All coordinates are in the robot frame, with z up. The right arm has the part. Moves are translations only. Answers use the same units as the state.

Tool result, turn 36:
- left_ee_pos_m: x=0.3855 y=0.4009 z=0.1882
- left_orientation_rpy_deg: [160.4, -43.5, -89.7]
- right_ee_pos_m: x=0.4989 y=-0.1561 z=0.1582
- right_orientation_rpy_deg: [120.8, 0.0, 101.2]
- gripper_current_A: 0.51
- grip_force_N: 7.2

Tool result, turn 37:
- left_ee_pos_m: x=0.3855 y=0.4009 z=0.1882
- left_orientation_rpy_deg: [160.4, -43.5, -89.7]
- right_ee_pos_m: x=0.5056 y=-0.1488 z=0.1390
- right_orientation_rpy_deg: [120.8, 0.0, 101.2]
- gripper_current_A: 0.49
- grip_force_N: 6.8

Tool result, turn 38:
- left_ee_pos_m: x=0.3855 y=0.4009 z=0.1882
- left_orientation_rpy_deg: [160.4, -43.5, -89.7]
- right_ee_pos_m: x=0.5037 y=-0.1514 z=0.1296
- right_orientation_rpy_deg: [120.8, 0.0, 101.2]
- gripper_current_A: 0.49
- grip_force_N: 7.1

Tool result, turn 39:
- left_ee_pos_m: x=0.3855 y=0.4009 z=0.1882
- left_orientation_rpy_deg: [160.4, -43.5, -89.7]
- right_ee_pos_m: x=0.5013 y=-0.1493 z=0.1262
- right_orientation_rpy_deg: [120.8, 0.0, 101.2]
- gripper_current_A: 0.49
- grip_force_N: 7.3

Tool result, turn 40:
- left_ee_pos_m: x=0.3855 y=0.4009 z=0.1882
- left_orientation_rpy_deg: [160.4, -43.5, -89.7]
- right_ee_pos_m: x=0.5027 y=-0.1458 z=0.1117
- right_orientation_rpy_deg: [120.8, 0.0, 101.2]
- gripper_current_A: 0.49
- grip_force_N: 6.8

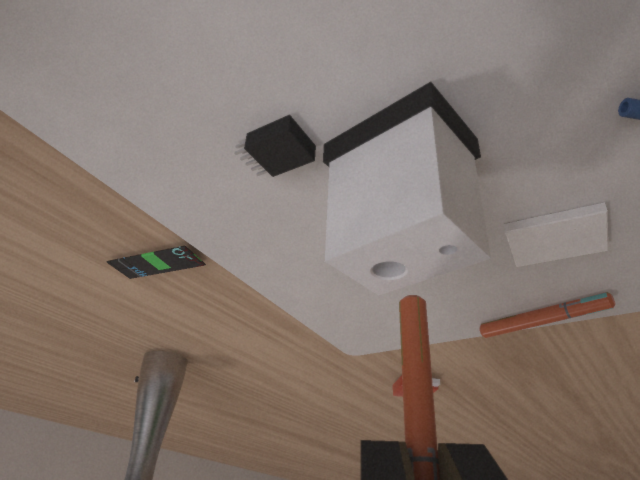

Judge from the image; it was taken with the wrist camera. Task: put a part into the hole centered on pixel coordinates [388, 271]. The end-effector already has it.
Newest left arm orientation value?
[160.4, -43.5, -89.7]
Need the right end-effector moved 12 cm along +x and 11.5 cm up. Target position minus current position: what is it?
x=0.1200 y=0.0000 z=0.1150
